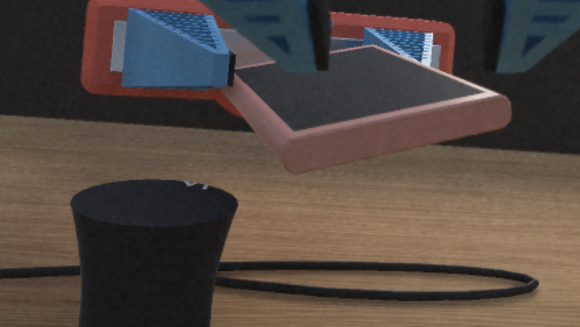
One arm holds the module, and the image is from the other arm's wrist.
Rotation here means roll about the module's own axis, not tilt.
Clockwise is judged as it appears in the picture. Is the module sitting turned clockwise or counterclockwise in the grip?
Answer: counterclockwise
